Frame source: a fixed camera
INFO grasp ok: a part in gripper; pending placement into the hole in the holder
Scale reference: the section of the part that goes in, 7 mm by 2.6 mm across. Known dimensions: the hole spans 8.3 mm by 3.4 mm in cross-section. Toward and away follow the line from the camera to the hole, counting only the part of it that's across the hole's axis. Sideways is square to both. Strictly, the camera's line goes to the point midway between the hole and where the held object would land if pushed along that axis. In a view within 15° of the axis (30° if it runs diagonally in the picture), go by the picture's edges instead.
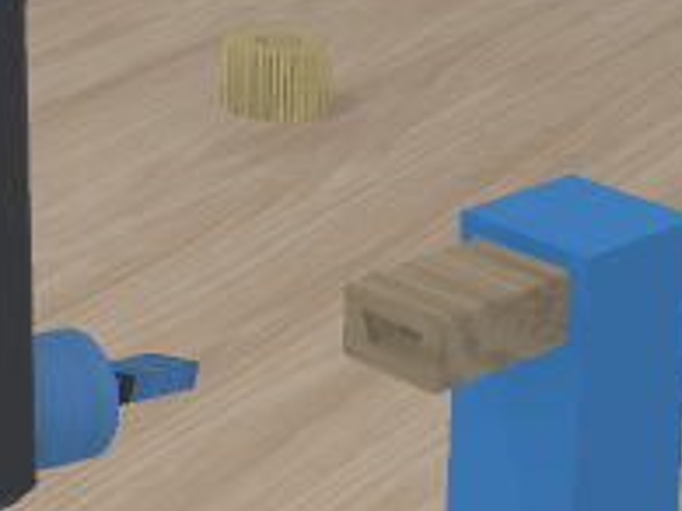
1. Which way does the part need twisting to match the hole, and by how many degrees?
Clockwise, 12°

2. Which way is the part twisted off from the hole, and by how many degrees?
Counterclockwise, 12°

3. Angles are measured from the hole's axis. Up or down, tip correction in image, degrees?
Up 6°

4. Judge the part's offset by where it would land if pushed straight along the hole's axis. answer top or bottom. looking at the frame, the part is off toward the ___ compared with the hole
top
